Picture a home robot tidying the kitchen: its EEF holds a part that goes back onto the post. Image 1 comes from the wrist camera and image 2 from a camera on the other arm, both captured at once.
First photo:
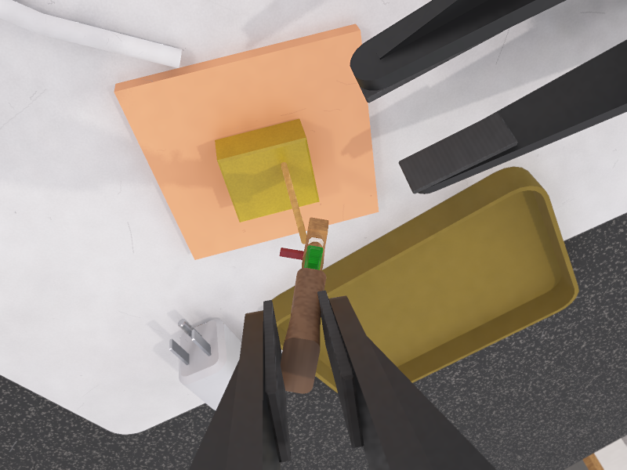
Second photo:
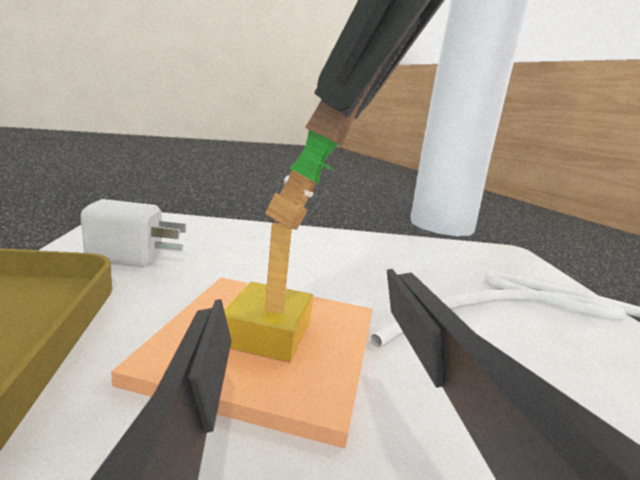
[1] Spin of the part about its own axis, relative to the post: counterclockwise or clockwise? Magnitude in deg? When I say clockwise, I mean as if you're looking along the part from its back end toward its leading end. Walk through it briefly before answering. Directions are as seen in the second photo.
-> Across its leading end, its midline runs from (269, 214) to (293, 229)
Matched to the post, that would run from (266, 214) to (295, 229)
So it's rolled about 19° clockwise
So: 19 degrees clockwise

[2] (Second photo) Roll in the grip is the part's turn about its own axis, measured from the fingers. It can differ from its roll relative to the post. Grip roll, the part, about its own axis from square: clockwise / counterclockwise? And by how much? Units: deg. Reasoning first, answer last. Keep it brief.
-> Across its leading end, its midline runs from (269, 214) to (293, 229)
Square in the fingers, that would run from (267, 214) to (295, 229)
So it's rolled about 16° clockwise
So: 16 degrees clockwise

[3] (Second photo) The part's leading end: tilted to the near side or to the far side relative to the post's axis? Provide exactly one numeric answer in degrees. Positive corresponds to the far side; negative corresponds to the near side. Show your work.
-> If it were straight, the part would be seen about 73° from end-on
It's seen about 80° from end-on
Its back end leans 80 - 73 = 7° to the far side, so its leading end points to the near side
So: -7

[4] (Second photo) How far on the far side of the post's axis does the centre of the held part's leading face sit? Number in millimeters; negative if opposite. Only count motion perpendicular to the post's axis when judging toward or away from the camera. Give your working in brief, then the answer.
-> The second photo: leading end at (281, 222), post at (281, 225)
The first photo: leading end at (316, 235), post at (303, 235)
Let g be the gap along the axis, d the offset away from the second photo's camera, and s the offset to the right in the second photo
s ≈ -0.4 mm
In the second photo it looks 1.1 mm out along the axis: 0.95 g + 0.3 d = 1.1
In the first photo it looks 4.3 mm across the axis (right is positive): -0.97 d - 0.26 s = 4.3
Solving: g = 2.5 mm, d = -4.3 mm
So: -4.3

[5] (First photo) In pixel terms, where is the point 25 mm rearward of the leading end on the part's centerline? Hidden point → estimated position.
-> (311, 273)

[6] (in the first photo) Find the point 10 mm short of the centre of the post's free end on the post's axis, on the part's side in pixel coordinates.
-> (308, 255)

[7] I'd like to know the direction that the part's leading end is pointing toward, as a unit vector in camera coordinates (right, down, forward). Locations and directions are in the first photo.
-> [0.07, -0.45, 0.89]

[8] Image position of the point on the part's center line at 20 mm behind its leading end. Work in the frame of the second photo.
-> (304, 174)

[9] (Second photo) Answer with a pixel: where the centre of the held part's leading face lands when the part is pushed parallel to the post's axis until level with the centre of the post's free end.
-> (280, 228)

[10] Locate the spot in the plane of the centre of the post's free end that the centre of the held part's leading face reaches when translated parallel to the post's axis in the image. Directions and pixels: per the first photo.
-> (315, 230)

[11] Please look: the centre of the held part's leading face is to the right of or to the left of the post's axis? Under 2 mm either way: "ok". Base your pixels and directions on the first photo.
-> Right

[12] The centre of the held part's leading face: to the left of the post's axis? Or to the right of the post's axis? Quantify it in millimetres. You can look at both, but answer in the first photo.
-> 4.3 mm right

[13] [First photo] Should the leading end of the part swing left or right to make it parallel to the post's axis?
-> Left

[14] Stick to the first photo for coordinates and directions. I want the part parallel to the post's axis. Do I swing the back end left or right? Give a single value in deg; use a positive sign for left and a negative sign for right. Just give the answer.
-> -11
